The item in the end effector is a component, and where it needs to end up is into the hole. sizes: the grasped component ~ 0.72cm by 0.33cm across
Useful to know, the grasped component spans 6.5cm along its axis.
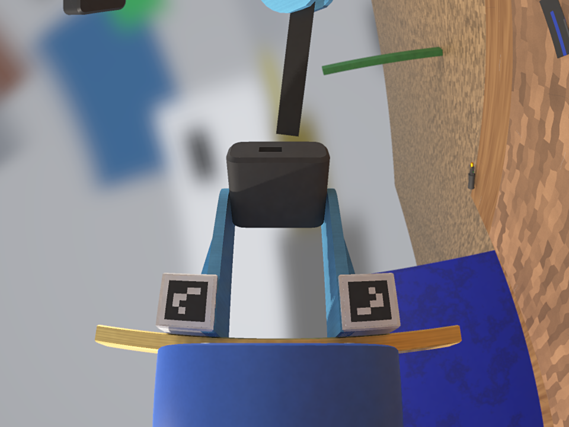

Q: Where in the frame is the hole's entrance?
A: (270, 149)

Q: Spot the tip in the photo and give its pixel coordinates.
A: (287, 134)

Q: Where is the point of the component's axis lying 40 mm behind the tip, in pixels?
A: (302, 11)

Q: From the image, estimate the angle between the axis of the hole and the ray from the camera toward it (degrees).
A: 65 degrees

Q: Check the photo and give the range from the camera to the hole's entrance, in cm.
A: 10.6 cm

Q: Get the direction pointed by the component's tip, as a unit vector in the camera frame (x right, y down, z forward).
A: [-0.11, 0.92, 0.37]

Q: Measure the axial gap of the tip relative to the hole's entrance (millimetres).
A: 6.0 mm

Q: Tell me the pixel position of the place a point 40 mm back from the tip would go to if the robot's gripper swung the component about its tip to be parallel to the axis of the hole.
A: (288, 6)

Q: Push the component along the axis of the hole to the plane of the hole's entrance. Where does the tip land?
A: (287, 151)

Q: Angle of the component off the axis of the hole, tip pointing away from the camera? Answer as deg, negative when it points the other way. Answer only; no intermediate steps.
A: -14

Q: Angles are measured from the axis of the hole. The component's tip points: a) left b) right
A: a

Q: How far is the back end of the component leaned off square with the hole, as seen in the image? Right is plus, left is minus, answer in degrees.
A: 6°

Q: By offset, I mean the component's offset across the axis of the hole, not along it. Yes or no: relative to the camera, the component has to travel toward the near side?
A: No

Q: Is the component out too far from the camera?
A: No
